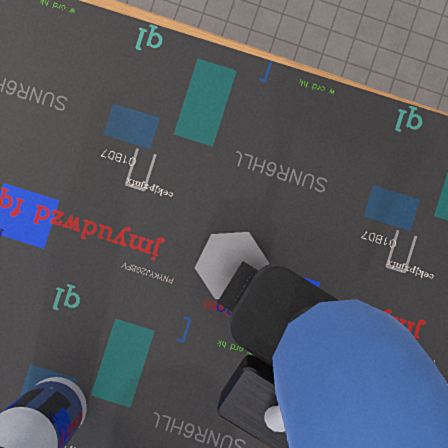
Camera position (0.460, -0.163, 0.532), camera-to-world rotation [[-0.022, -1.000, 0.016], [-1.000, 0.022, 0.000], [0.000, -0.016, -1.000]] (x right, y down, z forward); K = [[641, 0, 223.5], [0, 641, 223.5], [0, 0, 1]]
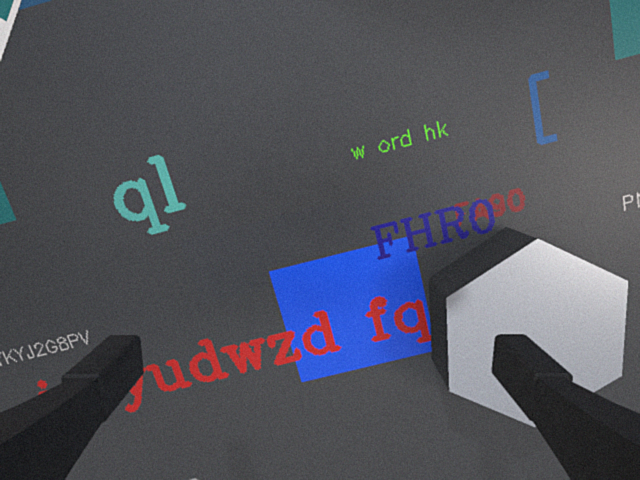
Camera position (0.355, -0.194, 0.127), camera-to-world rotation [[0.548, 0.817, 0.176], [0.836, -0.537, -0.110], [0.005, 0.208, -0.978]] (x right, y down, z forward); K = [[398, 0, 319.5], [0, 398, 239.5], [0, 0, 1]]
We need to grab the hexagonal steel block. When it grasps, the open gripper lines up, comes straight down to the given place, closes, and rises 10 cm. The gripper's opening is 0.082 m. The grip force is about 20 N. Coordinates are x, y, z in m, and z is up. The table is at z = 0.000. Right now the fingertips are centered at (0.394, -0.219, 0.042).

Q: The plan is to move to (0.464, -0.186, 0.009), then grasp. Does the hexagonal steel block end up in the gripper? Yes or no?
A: No
